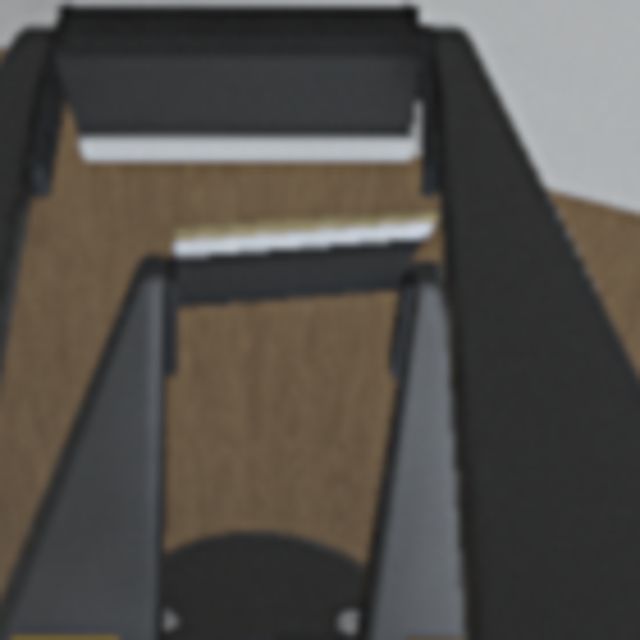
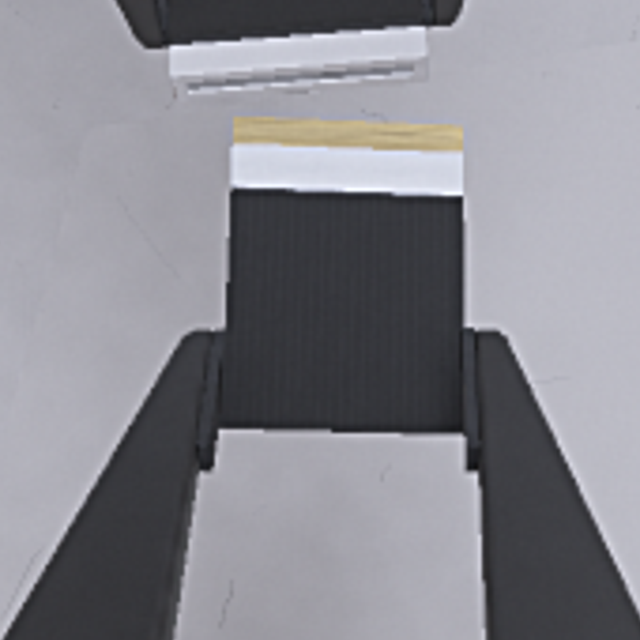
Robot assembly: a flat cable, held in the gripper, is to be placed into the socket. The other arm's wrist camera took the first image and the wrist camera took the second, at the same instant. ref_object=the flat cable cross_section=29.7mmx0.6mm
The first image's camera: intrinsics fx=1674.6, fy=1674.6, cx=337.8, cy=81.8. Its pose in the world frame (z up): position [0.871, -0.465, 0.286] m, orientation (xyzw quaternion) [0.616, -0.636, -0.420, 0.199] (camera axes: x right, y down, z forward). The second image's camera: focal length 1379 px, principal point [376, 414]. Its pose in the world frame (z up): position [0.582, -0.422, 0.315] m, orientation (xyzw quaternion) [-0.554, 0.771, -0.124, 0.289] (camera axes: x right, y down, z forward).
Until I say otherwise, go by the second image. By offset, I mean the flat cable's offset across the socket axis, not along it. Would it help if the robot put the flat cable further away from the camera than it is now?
Yes
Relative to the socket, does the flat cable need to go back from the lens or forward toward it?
Back from the lens, 5.1 mm.
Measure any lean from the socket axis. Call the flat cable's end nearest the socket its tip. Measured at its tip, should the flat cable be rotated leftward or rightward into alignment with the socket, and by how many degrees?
Leftward, 4°
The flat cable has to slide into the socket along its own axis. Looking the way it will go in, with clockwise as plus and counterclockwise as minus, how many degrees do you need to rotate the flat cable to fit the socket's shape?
-6°
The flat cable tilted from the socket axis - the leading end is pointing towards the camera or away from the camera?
towards
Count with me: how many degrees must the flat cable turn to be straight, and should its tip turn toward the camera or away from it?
9 degrees, away from the camera.
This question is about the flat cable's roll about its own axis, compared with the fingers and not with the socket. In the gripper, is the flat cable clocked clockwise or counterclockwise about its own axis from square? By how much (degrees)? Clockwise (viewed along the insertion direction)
6° clockwise
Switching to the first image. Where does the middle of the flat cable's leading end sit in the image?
[308, 221]
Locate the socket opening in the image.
[248, 135]
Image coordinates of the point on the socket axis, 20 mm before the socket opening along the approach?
[256, 212]
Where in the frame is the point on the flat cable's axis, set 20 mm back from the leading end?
[297, 262]
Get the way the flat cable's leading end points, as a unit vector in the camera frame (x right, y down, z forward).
[0.08, -0.33, -0.94]
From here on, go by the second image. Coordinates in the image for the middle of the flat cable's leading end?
[348, 121]
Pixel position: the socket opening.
[300, 79]
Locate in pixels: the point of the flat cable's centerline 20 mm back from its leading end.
[346, 264]
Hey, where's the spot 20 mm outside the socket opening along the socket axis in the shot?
[306, 200]
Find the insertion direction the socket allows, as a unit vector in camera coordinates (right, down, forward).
[-0.07, -0.90, 0.44]
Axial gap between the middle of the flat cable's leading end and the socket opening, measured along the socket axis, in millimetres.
11.6 mm
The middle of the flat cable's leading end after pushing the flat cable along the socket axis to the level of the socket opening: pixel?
[343, 51]
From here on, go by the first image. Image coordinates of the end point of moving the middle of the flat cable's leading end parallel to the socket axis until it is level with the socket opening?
[306, 177]
